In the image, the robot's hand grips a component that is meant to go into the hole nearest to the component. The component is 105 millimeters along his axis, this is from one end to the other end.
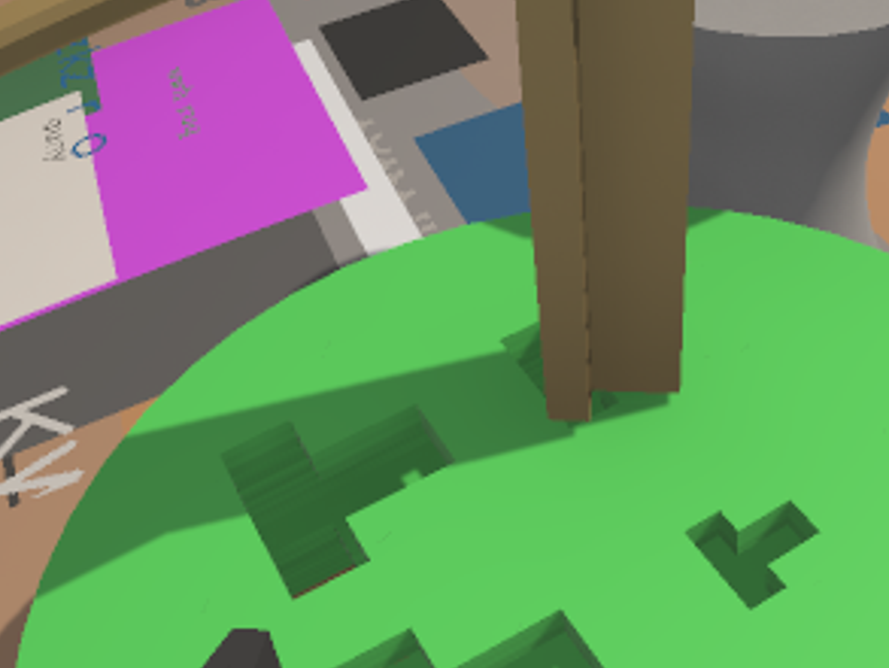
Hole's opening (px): (593, 352)
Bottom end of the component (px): (617, 374)
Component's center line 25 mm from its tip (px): (615, 244)
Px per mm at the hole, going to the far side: 4.9
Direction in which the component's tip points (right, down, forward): [0.00, 0.71, 0.71]
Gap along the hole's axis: 2.1 mm
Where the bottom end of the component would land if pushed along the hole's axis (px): (618, 383)
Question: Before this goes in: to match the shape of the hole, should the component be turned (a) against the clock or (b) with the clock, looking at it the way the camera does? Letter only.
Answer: a
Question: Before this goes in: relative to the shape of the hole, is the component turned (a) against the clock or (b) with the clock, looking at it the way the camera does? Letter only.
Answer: b
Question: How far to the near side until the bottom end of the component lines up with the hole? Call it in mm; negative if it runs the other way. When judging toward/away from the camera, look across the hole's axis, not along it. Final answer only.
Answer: -6.7
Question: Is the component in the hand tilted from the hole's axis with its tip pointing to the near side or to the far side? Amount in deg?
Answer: 1° to the near side
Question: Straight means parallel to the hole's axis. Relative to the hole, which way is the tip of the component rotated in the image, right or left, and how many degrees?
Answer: Left, 2 degrees
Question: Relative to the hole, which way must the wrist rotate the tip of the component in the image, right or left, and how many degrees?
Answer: Right, 2 degrees
